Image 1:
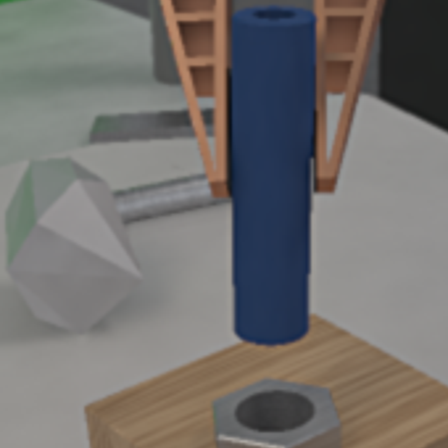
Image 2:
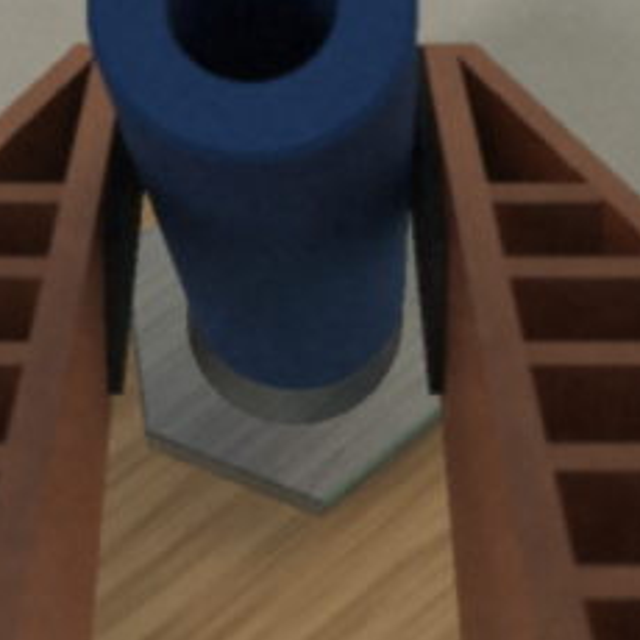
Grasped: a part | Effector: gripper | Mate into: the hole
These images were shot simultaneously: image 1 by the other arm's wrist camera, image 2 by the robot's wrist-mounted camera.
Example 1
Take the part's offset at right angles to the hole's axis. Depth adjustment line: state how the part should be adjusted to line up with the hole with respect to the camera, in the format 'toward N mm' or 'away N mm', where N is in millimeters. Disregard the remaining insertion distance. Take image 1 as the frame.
toward 1.3 mm
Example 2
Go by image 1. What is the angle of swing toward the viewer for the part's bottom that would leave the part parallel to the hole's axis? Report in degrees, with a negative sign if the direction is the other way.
-1
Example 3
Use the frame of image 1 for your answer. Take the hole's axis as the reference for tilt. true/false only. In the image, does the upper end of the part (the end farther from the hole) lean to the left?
false
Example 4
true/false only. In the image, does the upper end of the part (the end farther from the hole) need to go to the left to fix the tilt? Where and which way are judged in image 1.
true
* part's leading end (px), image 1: [271, 328]
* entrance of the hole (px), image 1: [274, 411]
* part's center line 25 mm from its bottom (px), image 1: [271, 213]
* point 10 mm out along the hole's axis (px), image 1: [272, 369]
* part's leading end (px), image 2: [296, 280]
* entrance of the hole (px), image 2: [294, 316]
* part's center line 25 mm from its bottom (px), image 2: [283, 198]
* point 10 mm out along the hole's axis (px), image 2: [295, 289]
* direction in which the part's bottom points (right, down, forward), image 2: [0.04, 0.33, 0.94]
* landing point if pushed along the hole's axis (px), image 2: [294, 332]
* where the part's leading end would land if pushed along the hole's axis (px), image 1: [274, 407]
